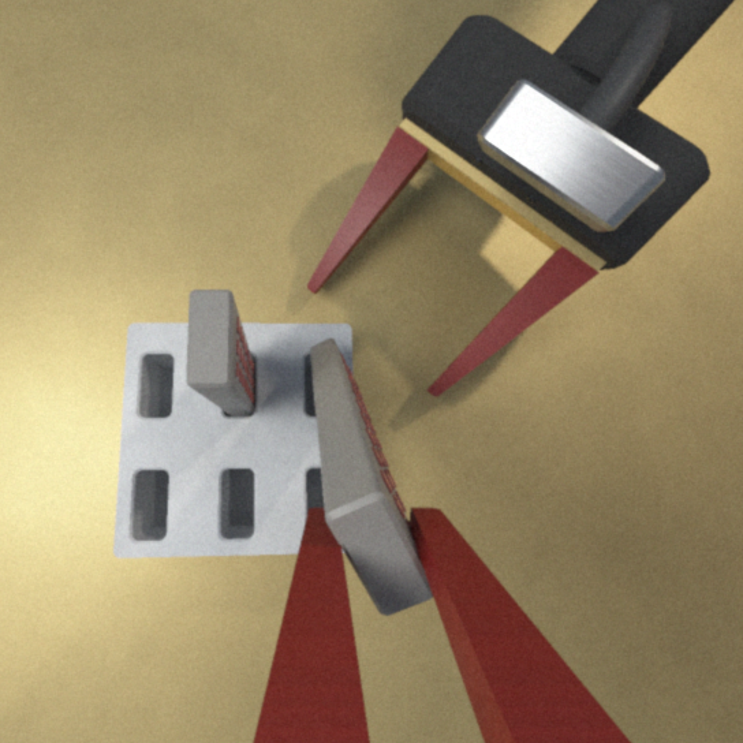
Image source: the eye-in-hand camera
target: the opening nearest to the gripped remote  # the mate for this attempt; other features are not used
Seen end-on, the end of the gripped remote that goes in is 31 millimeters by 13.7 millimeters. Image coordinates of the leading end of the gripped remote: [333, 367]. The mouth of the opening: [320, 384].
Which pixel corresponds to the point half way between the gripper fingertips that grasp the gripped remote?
[372, 516]

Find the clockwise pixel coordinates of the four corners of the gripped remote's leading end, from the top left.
[311, 348], [331, 338], [354, 385], [335, 394]

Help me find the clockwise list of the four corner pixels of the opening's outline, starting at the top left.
[304, 352], [335, 352], [337, 416], [305, 416]

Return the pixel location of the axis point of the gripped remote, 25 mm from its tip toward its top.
[337, 383]

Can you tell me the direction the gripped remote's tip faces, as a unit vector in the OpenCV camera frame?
[0.00, -0.29, 0.96]

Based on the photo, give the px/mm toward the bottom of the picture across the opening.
1.8

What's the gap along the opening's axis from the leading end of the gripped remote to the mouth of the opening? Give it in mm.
Unclear from nearly end-on: probably 0 to 17 mm. A side view would help.

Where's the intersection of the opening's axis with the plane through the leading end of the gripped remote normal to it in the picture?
[322, 381]

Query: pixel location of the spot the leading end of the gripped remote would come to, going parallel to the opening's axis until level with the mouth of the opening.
[331, 370]

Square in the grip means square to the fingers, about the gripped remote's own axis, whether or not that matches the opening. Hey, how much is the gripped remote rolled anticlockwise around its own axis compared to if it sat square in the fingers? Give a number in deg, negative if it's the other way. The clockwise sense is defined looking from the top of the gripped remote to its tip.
27

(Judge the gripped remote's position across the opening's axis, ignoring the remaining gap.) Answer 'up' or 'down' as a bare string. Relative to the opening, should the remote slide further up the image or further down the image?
down

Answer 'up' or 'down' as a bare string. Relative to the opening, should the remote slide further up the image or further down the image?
down

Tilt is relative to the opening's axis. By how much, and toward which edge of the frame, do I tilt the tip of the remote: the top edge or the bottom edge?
28° toward the bottom edge

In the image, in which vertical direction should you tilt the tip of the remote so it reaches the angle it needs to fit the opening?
Down

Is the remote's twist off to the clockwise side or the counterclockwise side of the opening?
counterclockwise

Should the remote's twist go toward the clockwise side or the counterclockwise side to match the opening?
clockwise

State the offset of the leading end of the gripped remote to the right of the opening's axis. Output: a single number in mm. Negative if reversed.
6.0

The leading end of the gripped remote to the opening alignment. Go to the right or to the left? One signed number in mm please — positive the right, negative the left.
-6.0
